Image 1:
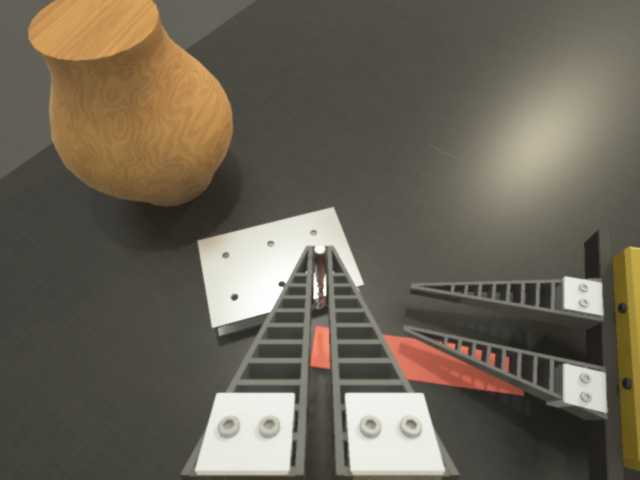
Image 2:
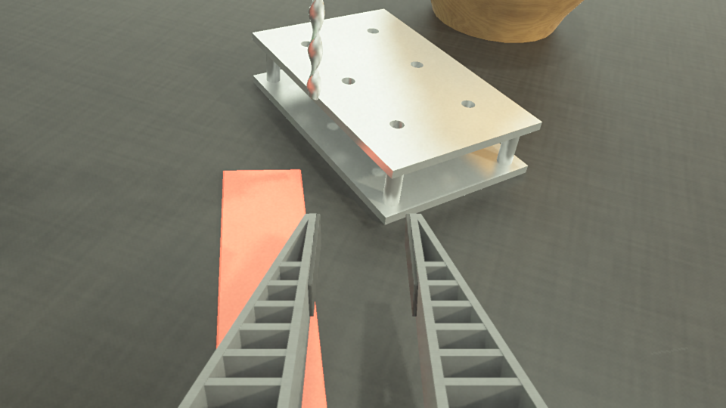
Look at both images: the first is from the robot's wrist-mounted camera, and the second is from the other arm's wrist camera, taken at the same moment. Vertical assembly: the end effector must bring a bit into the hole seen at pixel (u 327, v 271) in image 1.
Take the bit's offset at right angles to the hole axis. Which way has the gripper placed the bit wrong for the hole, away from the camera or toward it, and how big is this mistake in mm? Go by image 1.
Toward the camera, 24.9 mm.
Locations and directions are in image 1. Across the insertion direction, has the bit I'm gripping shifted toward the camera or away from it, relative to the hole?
It has shifted toward the camera.
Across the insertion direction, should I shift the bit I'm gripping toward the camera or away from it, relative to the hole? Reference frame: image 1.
I should shift it away from the camera.
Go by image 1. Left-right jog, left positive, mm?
-2.4 mm
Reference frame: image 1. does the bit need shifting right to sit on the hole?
yes
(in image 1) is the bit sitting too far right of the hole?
no
